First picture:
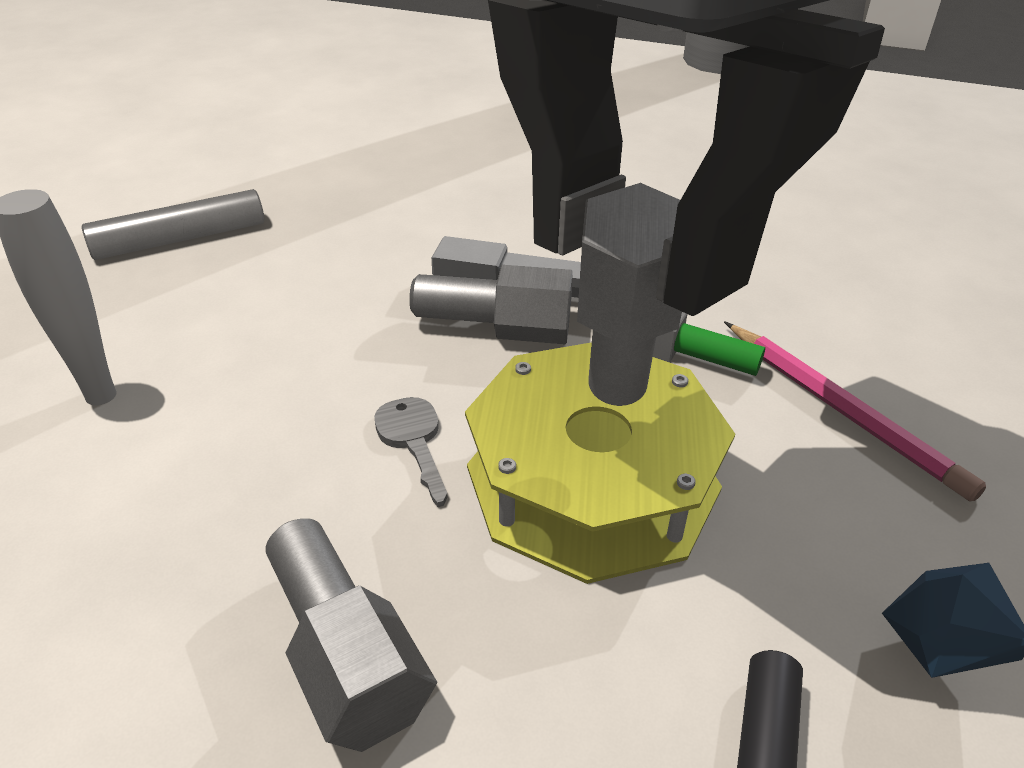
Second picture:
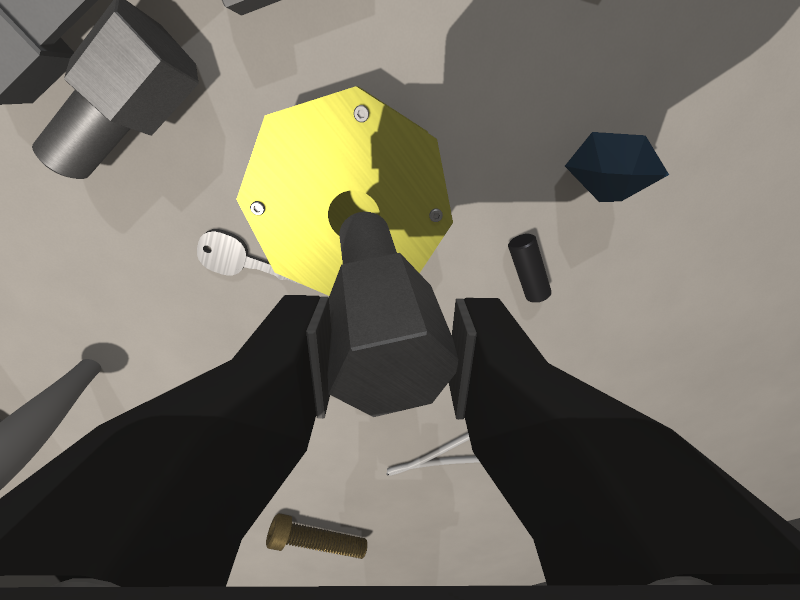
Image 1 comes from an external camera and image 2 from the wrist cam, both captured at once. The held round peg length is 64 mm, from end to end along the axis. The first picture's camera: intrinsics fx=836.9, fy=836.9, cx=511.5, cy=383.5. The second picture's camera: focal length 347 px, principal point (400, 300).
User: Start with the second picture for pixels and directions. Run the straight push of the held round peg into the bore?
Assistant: No. Tilt the held round peg's back end 8.6 deg left and 8.4 deg closer to the camera, pivoting on its tip. Move the held round peg 4.2 mm left and 1.6 mm farther from the camera. Then guide it straight in.
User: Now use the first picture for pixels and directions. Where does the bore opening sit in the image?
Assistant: (598, 428)
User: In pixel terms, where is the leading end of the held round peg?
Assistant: (617, 386)
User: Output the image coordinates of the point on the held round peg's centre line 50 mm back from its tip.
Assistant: (633, 264)
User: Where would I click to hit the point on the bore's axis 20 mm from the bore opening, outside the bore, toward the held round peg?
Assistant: (603, 380)
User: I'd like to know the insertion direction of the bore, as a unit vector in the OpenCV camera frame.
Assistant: [-0.01, 0.76, 0.65]
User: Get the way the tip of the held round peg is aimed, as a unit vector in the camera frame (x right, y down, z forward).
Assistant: [0.02, 0.61, 0.79]
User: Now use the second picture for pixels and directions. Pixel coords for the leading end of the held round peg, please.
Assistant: (364, 231)
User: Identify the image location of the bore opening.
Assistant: (354, 216)
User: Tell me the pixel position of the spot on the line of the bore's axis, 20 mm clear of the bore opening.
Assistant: (351, 234)
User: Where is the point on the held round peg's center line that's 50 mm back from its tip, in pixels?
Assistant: (386, 334)
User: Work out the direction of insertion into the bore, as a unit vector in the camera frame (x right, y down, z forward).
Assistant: [-0.07, -0.52, 0.85]
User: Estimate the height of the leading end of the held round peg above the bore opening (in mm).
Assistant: 19.8 mm
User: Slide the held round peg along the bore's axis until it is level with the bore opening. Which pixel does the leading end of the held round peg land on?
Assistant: (365, 214)
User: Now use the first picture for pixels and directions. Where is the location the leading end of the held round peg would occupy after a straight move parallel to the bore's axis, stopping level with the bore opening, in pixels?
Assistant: (611, 434)
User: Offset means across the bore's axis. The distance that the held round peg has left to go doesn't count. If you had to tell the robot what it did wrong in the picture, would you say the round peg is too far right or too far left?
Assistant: I'd say it's too far right.
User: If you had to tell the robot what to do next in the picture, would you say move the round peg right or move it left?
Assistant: I'd say move it left.
